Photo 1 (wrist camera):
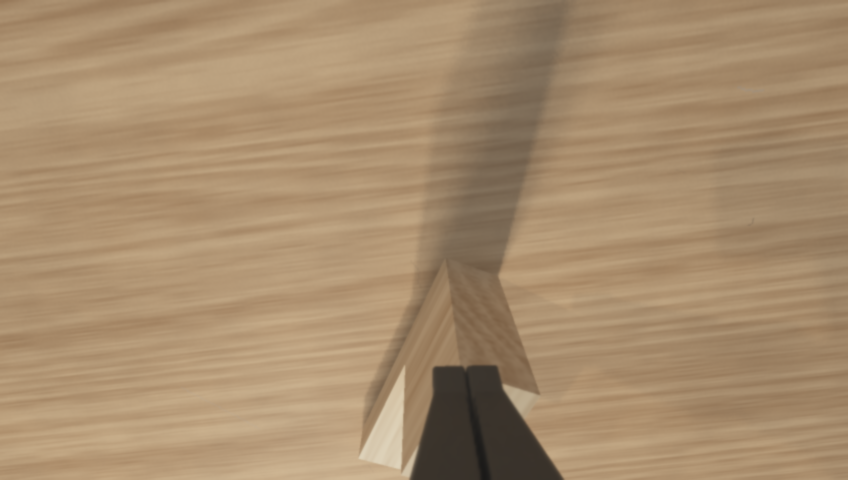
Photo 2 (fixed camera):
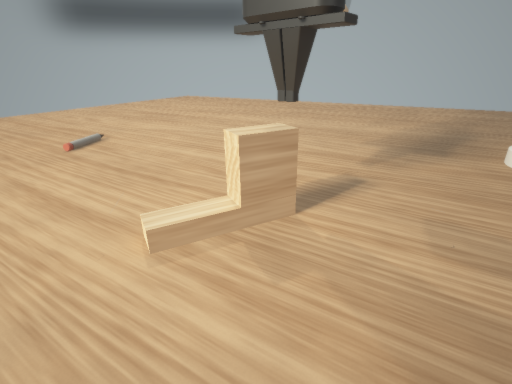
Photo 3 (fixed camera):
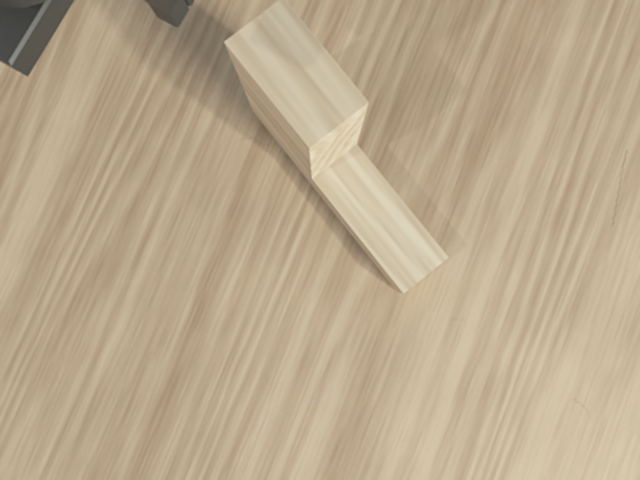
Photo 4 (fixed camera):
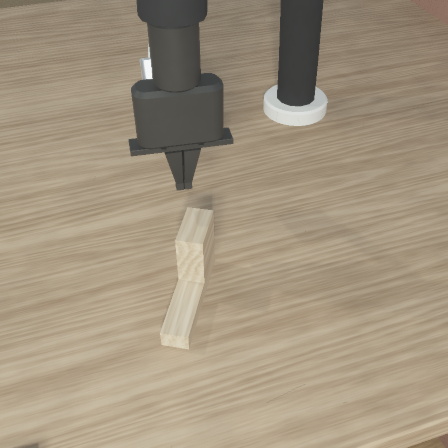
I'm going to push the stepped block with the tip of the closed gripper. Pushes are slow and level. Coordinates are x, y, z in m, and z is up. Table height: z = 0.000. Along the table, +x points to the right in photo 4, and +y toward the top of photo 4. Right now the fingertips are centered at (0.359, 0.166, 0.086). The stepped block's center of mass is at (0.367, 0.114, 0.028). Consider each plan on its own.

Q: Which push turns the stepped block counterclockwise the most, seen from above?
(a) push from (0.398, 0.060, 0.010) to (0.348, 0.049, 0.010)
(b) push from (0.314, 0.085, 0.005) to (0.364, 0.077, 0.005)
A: (b)

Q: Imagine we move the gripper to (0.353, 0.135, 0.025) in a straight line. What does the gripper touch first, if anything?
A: The stepped block

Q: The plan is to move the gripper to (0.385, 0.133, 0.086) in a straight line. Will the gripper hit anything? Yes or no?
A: No
